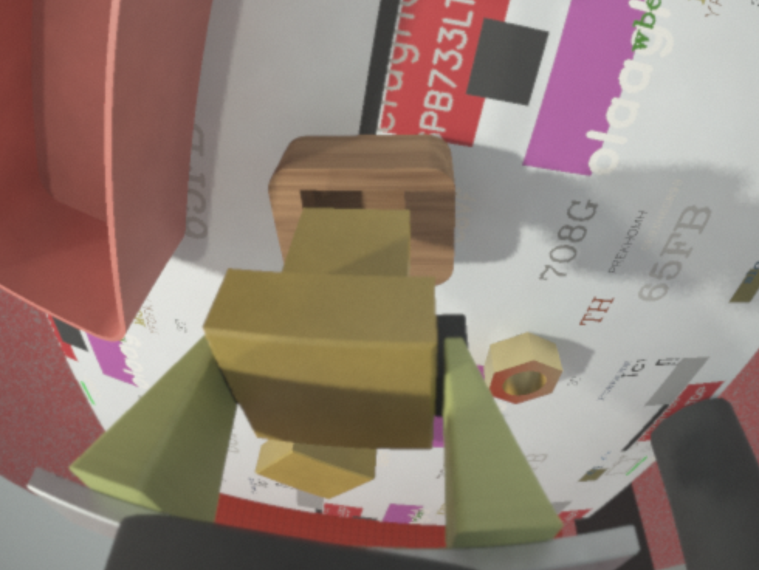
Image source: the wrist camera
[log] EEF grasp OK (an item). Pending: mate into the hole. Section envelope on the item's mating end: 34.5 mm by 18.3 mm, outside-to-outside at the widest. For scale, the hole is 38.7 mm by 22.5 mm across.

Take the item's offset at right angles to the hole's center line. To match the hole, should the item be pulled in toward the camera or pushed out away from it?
Pushed out

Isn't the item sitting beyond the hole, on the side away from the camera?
No

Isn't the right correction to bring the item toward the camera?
No

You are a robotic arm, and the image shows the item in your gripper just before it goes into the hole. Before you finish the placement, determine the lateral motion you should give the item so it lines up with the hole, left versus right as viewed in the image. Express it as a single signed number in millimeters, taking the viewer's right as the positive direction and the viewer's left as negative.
-3 mm

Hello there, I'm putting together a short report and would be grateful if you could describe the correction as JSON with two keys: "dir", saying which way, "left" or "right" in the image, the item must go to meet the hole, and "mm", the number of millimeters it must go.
{"dir": "left", "mm": 3}

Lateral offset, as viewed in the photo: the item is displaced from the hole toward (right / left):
Right
